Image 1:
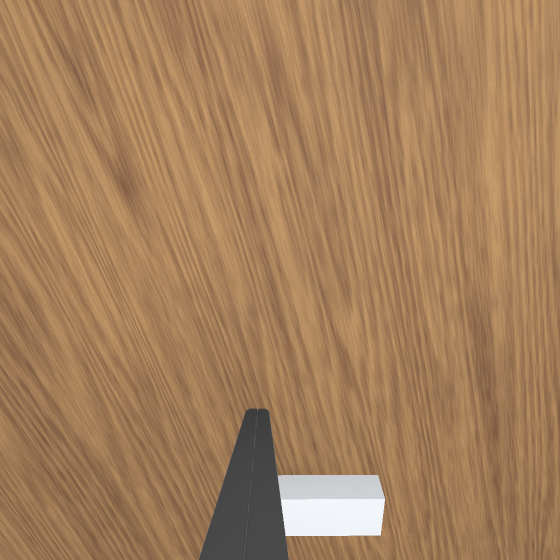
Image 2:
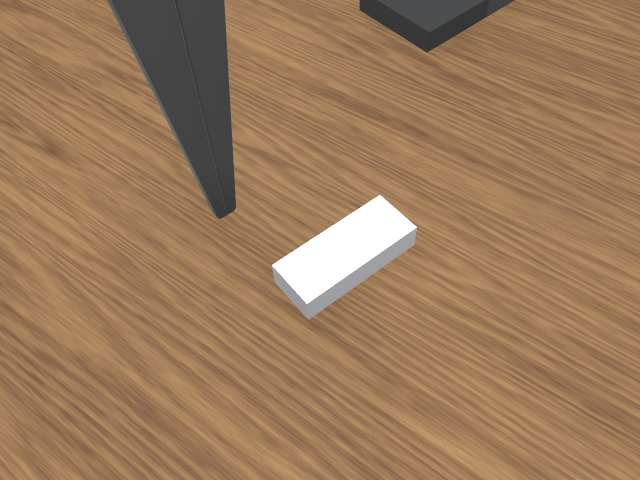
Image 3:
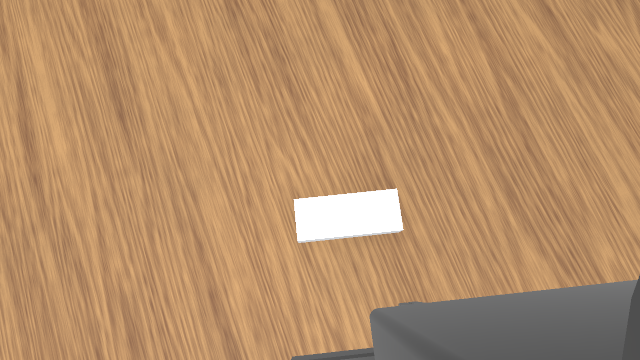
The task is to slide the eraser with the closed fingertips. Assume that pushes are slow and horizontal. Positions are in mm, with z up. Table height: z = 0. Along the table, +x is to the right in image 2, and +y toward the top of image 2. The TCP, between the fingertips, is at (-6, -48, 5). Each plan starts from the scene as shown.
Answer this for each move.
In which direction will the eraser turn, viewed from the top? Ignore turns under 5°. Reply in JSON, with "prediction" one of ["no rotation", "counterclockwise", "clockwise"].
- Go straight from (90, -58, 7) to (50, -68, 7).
{"prediction": "no rotation"}
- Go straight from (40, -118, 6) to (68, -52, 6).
{"prediction": "counterclockwise"}
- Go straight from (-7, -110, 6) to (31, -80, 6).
{"prediction": "no rotation"}
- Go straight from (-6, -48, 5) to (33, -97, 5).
{"prediction": "counterclockwise"}
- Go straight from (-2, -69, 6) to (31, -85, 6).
{"prediction": "counterclockwise"}
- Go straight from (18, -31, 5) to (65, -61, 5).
{"prediction": "clockwise"}
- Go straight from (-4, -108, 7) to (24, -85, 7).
{"prediction": "no rotation"}
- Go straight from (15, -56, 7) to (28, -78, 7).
{"prediction": "counterclockwise"}
